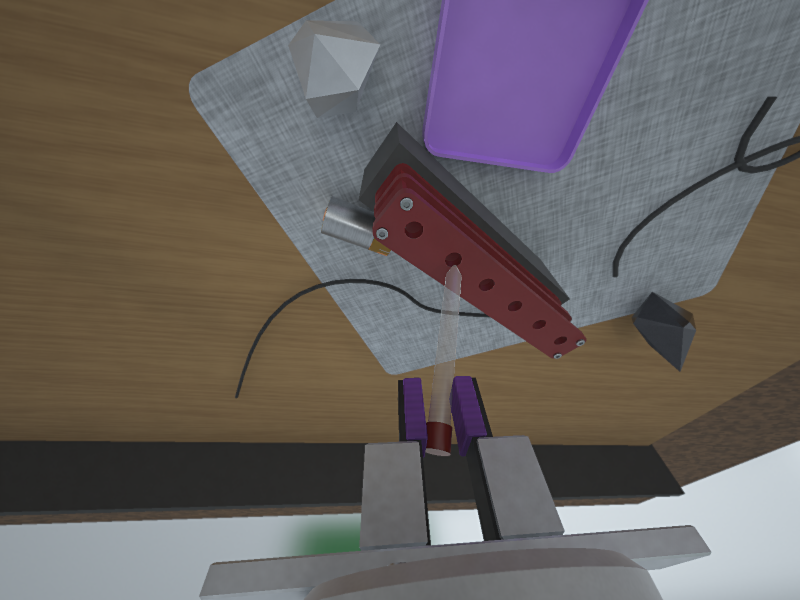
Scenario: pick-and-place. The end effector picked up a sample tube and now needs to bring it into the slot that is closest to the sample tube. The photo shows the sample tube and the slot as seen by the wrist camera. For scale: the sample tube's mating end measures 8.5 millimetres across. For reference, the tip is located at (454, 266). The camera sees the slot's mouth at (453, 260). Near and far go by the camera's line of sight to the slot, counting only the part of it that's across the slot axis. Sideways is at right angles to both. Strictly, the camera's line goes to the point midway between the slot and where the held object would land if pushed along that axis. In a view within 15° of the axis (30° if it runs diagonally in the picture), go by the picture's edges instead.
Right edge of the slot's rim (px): (461, 257)
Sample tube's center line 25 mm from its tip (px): (451, 300)
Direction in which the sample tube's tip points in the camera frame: [0.16, -0.78, 0.60]
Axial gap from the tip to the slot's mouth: 6.3 mm
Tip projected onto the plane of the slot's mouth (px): (452, 260)
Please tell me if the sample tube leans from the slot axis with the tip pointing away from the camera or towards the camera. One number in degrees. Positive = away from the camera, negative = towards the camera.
-5
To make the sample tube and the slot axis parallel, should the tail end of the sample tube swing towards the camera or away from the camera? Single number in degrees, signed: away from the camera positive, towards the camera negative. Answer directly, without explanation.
-5
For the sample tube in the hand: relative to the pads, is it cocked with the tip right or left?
Right
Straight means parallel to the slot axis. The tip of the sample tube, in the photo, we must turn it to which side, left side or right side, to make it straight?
left
